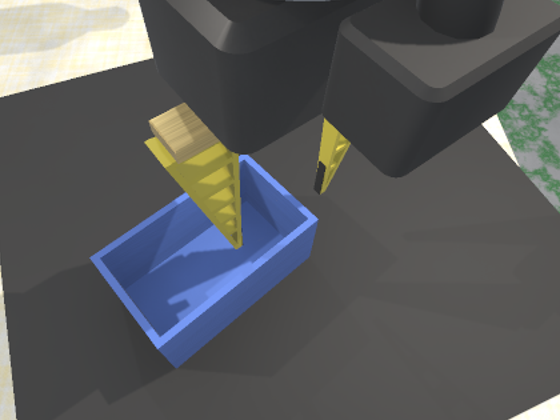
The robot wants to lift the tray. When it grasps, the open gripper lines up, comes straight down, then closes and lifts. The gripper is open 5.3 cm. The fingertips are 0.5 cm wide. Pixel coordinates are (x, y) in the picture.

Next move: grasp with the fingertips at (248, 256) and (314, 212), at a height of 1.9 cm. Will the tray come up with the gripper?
Yes.
